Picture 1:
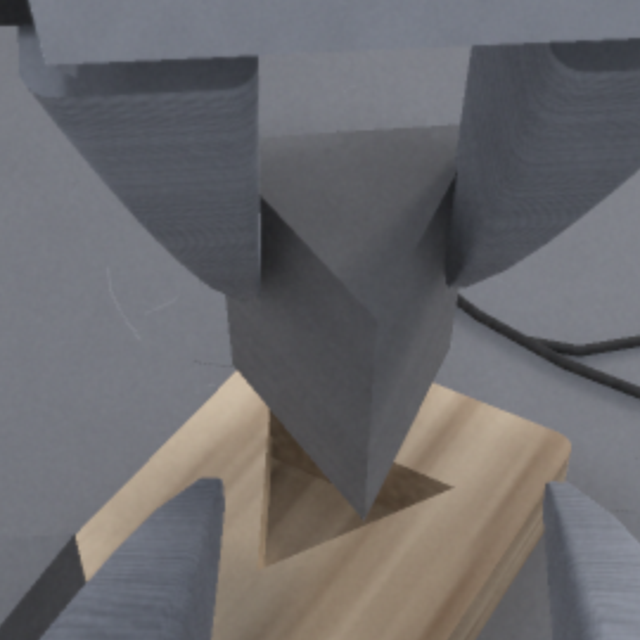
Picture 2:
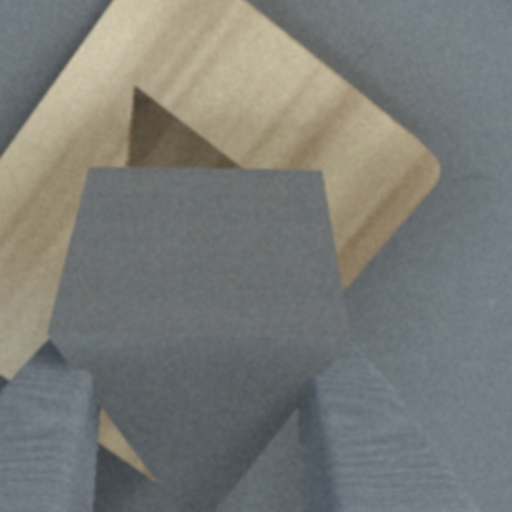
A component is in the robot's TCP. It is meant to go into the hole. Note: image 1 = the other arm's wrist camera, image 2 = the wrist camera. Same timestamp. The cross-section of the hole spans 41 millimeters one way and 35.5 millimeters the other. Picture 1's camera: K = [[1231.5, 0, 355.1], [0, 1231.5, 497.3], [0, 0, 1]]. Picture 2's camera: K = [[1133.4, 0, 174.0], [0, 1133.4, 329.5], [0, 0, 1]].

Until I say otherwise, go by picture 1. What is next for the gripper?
Swing the component's tail end 12° to the far side, pivoting on its leading end. Twist it 37° clockwise, as seen from its tail end. Move the component 3.8 mm left. Then guide it straight in.
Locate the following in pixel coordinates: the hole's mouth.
[327, 485]
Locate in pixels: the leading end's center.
[349, 408]
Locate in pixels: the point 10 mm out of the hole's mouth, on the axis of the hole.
[327, 448]
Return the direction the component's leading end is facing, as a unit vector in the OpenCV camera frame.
[-0.02, 0.50, 0.86]
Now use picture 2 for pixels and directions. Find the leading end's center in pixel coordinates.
[204, 228]
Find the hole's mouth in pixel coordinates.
[183, 201]
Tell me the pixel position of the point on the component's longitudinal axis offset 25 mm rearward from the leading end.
[201, 301]
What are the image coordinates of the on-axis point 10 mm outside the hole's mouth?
[183, 214]
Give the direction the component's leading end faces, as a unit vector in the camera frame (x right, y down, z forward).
[0.04, -0.53, 0.85]
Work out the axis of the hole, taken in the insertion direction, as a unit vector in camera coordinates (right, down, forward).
[0.03, -0.34, 0.94]
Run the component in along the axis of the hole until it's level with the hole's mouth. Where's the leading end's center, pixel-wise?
[204, 202]
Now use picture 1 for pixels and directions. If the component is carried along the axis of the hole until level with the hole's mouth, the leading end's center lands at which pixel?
[348, 484]
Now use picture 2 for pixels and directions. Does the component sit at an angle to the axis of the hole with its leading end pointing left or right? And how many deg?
1° right
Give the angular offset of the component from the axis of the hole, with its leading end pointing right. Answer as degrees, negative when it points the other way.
1
